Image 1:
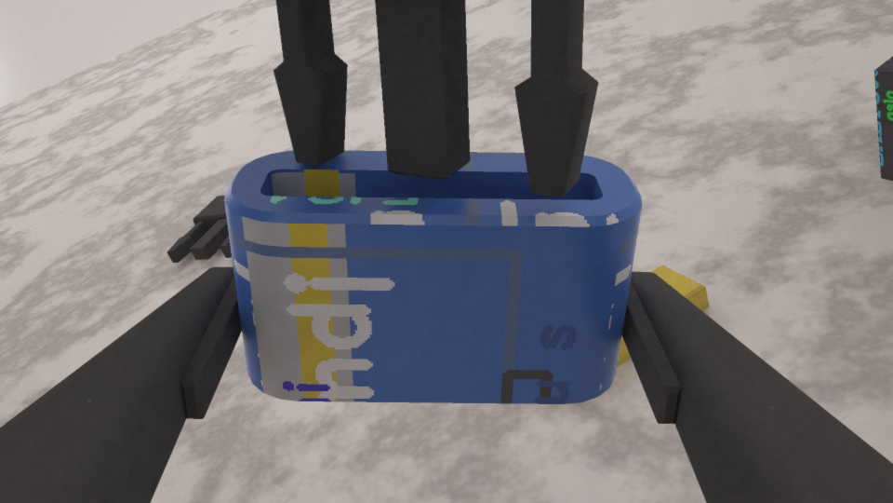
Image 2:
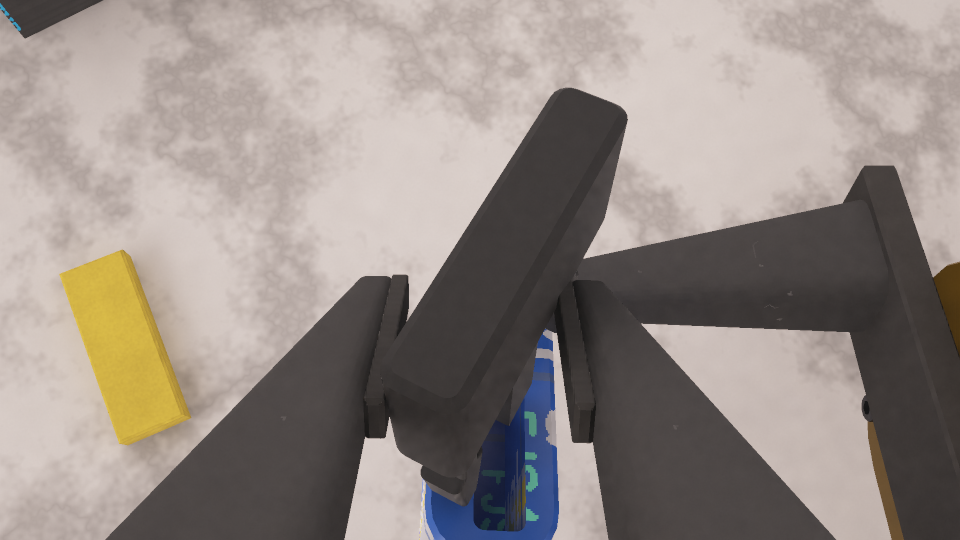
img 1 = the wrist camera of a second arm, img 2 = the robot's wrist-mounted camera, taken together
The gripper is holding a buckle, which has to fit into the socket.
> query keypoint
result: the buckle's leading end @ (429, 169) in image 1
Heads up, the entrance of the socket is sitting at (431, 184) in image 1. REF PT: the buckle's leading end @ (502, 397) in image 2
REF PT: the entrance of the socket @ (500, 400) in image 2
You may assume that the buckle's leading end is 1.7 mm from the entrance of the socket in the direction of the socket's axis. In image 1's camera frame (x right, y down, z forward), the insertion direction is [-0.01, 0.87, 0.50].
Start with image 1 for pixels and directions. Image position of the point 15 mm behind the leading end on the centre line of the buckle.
(421, 23)

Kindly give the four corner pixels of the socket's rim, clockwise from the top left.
(269, 169), (594, 172), (605, 200), (257, 196)

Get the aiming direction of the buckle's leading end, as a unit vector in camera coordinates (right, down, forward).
[0.05, 0.91, 0.42]

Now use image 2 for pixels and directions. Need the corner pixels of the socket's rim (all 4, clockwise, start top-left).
(477, 289), (522, 292), (526, 532), (473, 529)

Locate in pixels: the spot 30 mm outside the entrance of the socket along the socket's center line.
(531, 280)

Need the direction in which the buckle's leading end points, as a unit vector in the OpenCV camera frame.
[0.00, 0.52, 0.86]

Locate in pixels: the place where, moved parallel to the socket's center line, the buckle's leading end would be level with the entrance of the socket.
(500, 402)

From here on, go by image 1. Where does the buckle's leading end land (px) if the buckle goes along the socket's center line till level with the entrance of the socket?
(429, 184)

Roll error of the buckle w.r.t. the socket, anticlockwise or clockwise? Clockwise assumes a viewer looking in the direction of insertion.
Clockwise

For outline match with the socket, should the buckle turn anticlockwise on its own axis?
Yes

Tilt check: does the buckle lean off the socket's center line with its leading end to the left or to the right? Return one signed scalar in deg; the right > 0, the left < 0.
3.3

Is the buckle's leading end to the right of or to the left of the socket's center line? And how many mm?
Left, 0.3 mm

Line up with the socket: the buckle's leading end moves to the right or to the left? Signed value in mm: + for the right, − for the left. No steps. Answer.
0.3

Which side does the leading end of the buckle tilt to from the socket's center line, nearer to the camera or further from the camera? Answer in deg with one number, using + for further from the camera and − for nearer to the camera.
-5.0

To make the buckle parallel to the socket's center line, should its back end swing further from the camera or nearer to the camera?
Nearer

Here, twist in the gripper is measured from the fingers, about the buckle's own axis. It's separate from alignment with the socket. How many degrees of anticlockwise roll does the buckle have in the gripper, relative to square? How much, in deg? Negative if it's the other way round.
-26.6

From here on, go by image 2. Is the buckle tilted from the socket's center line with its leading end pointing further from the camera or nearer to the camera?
Further

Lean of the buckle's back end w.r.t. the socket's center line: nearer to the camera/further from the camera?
Nearer
